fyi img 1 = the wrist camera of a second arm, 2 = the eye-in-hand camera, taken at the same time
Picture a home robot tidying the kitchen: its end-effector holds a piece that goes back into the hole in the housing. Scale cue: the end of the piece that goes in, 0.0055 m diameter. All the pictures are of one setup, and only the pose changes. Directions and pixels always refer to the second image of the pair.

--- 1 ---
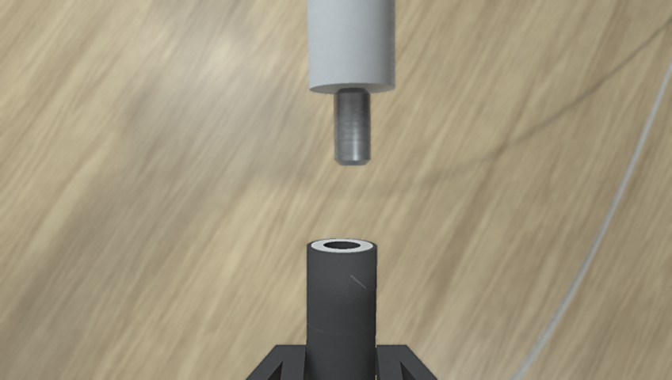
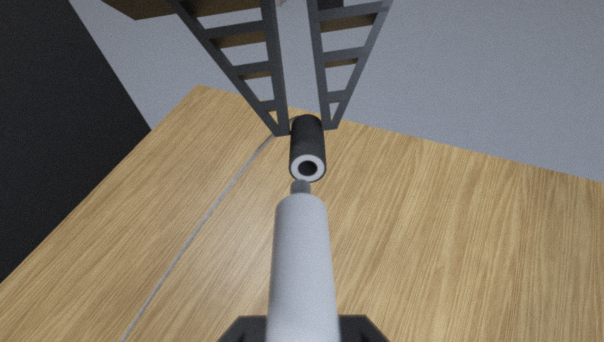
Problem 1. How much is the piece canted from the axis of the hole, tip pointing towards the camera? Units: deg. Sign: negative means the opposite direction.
-2

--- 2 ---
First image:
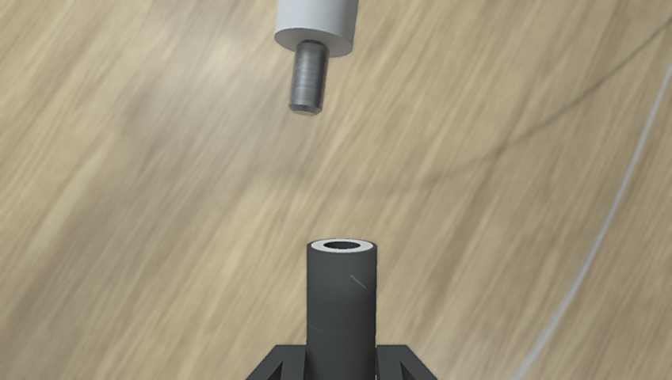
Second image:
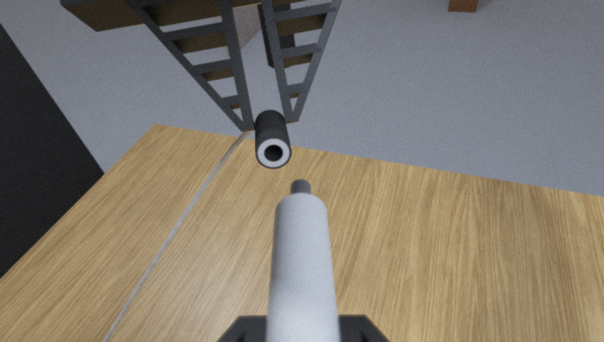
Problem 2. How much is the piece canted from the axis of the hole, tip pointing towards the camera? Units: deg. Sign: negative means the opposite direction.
4

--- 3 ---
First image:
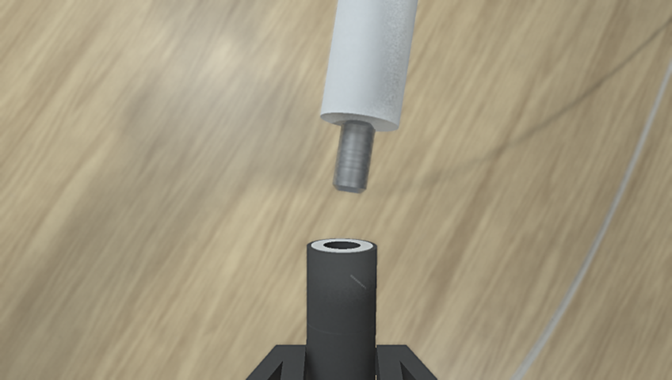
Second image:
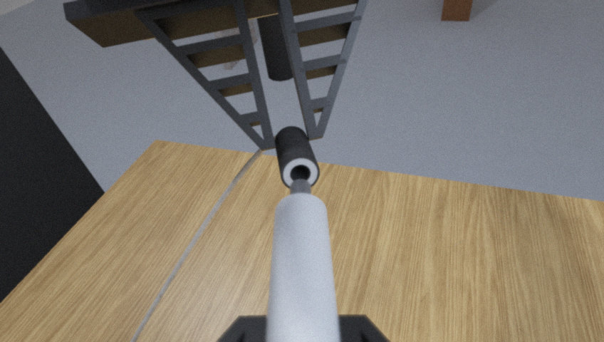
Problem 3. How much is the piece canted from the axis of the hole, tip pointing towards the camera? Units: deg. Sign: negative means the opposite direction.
5

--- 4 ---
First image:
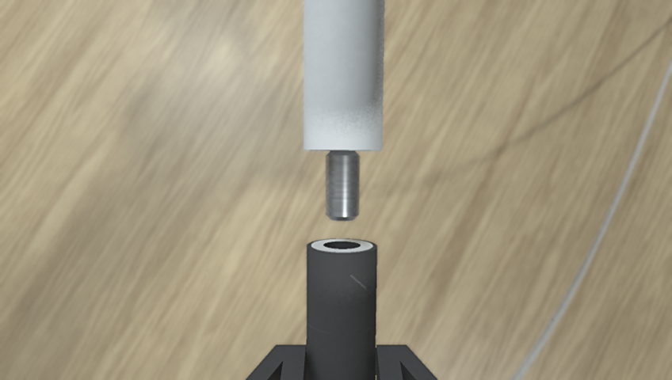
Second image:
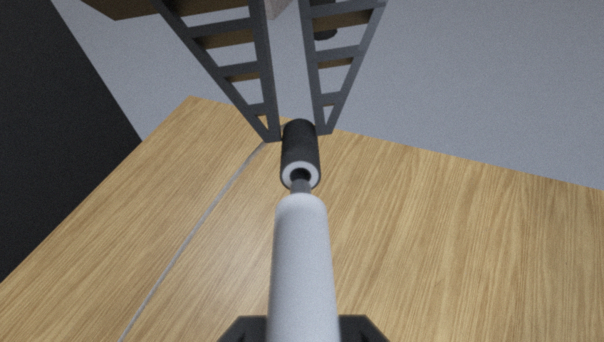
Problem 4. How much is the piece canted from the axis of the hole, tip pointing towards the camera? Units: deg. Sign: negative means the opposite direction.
0
